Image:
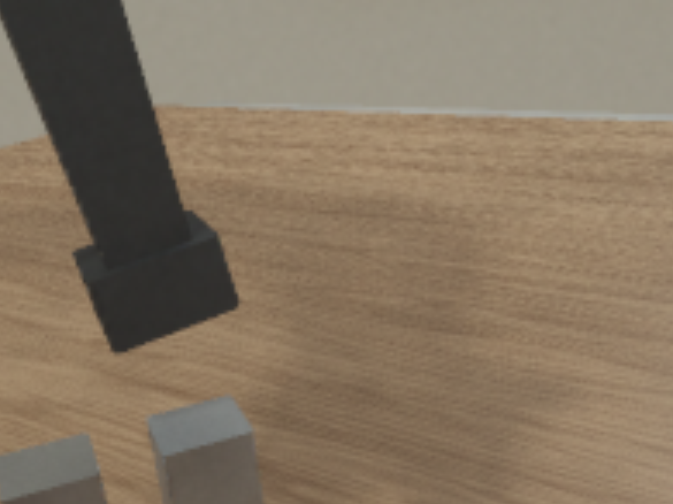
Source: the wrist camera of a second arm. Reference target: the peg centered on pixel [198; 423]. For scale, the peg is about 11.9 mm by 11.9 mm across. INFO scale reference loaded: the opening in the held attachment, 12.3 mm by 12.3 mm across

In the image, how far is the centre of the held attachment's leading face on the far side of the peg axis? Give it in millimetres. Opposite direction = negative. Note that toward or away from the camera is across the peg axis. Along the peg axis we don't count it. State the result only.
10
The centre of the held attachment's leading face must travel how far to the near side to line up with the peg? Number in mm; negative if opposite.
10
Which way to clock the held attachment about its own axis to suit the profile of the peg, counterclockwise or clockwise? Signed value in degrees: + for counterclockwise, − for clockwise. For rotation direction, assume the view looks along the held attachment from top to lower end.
0
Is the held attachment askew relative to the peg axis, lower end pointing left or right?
right
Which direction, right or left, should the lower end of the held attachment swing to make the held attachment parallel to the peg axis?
left
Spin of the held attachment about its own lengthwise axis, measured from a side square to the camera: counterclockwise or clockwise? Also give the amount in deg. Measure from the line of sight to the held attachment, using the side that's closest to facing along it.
5° counterclockwise
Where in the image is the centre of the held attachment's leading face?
[166, 312]
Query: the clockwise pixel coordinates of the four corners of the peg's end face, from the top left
[144, 416], [230, 394], [254, 431], [162, 456]
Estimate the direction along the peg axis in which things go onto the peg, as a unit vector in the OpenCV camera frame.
[0.11, 0.93, 0.36]
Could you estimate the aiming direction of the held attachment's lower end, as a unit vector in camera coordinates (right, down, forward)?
[0.25, 0.89, 0.37]
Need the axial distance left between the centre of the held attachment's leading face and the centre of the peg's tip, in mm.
12
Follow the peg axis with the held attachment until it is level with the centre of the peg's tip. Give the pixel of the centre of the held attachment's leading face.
[181, 392]
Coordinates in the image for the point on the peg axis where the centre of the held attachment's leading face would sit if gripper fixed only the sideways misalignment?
[182, 338]
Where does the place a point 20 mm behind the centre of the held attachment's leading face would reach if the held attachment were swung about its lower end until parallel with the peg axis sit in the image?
[140, 167]
